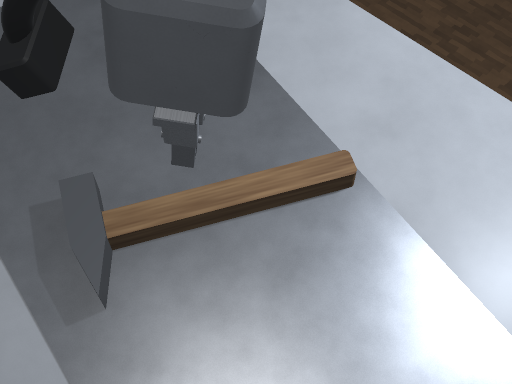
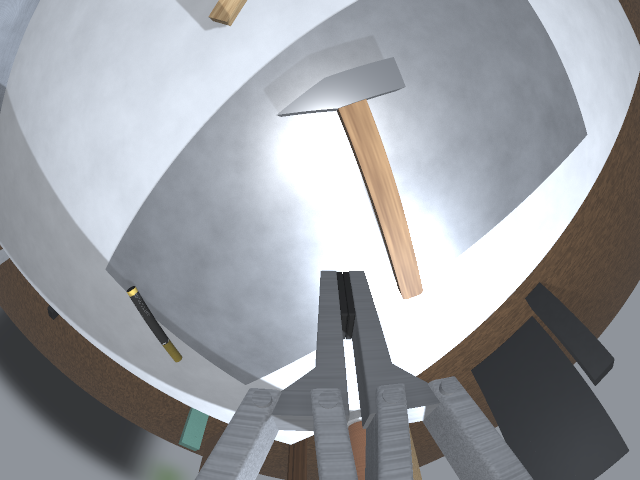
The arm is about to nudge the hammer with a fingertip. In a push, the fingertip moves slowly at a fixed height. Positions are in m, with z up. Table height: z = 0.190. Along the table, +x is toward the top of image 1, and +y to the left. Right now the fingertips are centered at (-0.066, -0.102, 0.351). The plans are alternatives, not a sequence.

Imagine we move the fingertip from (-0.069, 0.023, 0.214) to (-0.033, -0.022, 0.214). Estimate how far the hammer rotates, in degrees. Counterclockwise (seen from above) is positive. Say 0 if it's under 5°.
0

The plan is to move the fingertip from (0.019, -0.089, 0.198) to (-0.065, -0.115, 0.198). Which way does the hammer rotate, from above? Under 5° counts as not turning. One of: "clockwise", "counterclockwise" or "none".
clockwise

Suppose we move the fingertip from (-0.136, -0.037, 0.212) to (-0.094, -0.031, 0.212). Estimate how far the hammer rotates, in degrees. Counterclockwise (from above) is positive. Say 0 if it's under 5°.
0
